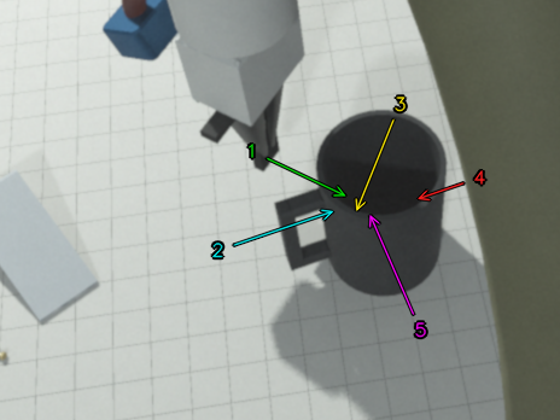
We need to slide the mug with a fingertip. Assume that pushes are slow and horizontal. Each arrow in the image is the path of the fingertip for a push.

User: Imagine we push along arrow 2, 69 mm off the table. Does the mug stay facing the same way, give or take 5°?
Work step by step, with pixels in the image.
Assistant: The push goes from [234, 245] to [332, 211].
In the image, it goes mostly right.
The center of mass is at [373, 215]. Projected to the push's height, it's at [372, 196].
The push's line passes through the center of mass.
Pushing right, through the center of mass, slides it with almost no turn.
Answer: Yes
